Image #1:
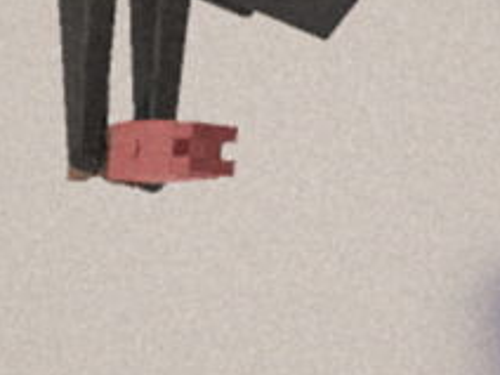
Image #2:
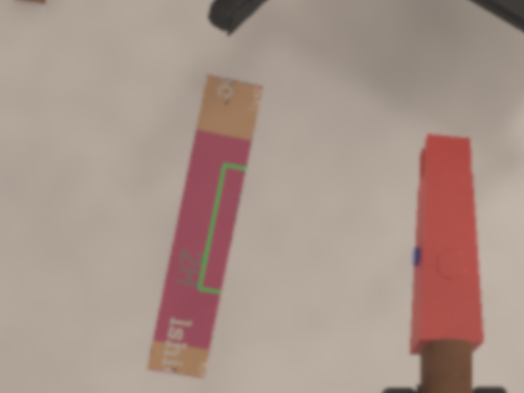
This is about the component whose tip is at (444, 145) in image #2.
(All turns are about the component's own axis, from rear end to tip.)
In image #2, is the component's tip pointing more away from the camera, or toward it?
away
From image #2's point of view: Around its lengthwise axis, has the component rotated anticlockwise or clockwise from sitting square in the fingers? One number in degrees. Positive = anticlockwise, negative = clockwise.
-12
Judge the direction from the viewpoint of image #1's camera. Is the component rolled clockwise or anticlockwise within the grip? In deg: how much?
anticlockwise, 12 degrees
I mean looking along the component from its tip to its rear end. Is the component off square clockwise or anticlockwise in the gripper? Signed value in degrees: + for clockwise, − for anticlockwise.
-12
